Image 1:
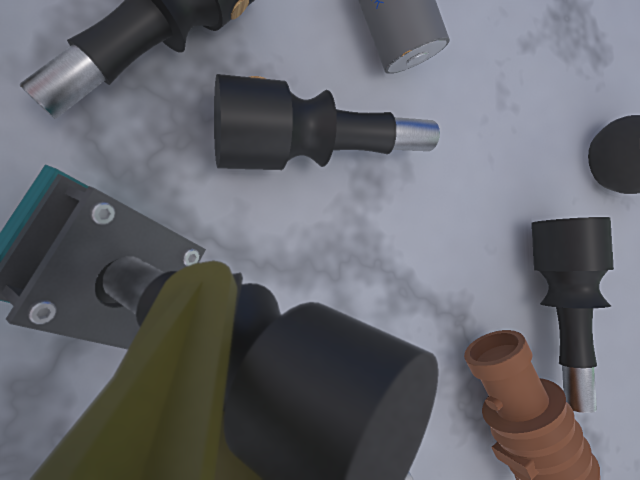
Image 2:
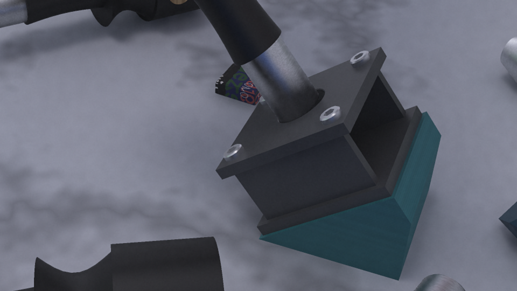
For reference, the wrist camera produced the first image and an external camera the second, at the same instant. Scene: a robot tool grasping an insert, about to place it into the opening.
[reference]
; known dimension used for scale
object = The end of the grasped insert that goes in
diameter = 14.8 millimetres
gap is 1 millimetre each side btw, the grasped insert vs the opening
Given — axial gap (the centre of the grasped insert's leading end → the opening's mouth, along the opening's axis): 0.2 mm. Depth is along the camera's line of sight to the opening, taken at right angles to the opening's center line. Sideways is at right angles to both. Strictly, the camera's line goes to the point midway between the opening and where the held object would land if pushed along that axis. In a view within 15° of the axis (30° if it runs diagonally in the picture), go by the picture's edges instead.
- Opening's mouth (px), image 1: (122, 282)
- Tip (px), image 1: (124, 277)
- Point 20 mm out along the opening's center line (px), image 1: (154, 303)
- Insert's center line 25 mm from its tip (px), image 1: (167, 303)
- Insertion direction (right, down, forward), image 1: [-0.77, -0.25, 0.58]
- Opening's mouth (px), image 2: (301, 105)
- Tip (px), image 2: (299, 108)
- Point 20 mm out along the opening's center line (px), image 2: (266, 53)
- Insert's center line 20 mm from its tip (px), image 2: (264, 56)
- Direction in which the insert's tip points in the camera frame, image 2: [0.55, 0.77, 0.33]
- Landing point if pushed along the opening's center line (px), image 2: (299, 108)
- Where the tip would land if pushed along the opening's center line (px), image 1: (124, 276)
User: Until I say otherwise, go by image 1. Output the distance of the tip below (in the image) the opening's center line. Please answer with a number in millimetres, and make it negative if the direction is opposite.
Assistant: -2
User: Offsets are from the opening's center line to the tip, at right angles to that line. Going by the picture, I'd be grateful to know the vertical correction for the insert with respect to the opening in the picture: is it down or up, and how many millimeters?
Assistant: Down, 2 mm
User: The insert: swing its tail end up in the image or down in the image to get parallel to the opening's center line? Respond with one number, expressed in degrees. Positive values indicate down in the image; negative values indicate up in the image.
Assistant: 0
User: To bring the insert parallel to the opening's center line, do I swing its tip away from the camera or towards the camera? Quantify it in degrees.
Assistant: 1° away
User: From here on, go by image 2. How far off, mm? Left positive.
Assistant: 1 mm
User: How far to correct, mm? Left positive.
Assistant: -1 mm
